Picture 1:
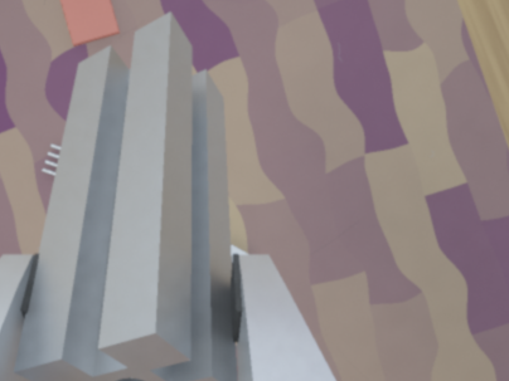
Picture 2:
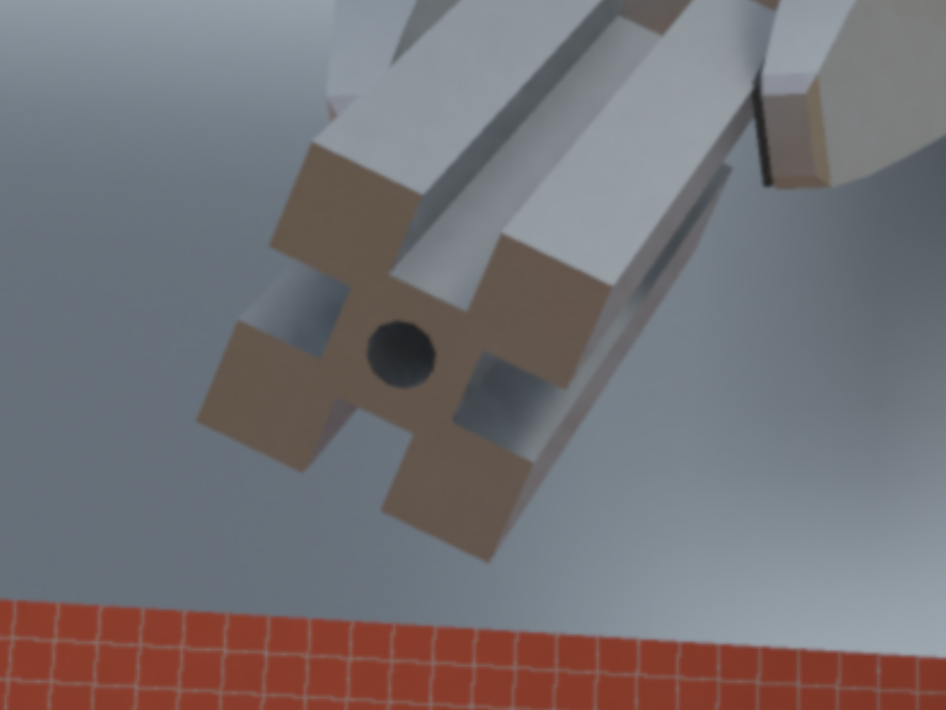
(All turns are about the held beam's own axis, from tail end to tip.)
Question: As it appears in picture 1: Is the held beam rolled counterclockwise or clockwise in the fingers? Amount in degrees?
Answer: Counterclockwise, 29.3°

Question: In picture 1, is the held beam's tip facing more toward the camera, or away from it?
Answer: Away

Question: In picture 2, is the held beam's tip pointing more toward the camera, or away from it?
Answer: Toward

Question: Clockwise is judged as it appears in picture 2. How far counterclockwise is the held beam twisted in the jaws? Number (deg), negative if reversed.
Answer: -29.3

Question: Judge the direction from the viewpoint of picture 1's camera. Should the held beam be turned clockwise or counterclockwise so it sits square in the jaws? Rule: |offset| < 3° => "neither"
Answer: Clockwise
